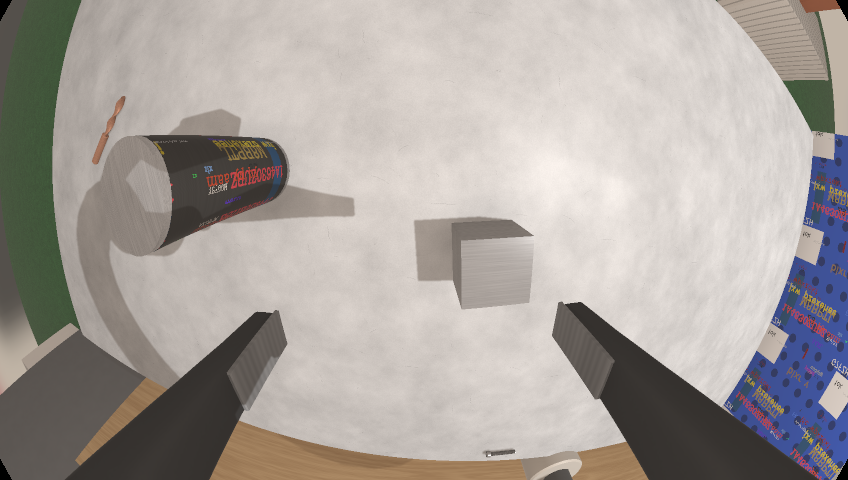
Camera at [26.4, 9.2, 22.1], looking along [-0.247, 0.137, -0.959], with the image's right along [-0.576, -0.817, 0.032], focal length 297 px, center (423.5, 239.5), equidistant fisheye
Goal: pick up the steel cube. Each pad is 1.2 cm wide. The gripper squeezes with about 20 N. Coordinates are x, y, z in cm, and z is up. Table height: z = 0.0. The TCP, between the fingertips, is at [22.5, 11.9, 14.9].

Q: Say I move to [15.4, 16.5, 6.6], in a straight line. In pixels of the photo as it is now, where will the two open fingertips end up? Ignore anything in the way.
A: [361, 365] and [484, 360]

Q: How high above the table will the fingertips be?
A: 6.6 cm

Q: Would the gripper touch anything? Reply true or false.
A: false

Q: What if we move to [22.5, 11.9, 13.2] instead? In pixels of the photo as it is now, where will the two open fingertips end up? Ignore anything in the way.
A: [301, 302] and [535, 295]

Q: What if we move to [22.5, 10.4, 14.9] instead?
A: [315, 304] and [592, 291]

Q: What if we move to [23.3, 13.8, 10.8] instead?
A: [279, 283] and [467, 280]

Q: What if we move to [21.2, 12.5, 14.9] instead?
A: [297, 362] and [550, 353]
